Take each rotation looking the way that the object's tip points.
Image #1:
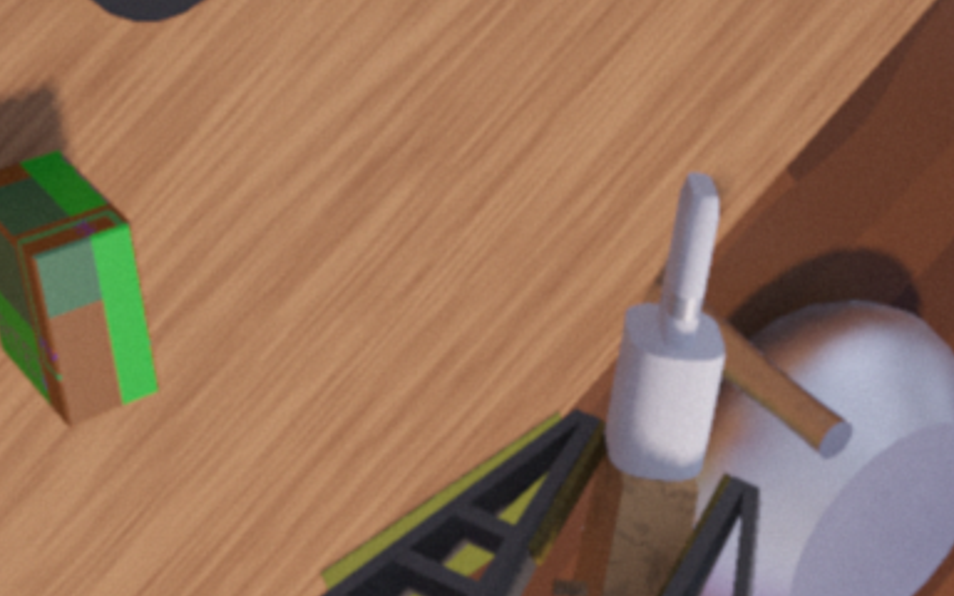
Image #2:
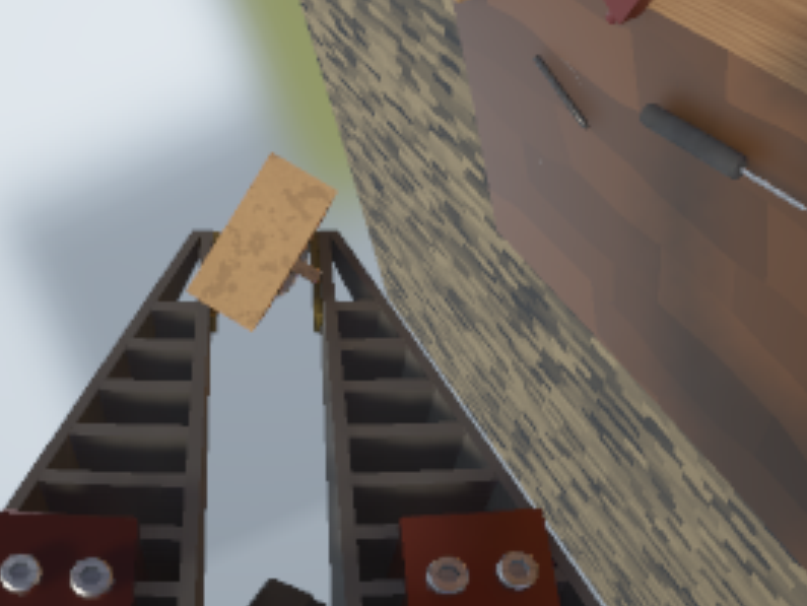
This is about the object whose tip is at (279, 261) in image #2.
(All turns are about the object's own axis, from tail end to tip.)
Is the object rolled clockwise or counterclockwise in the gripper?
Clockwise
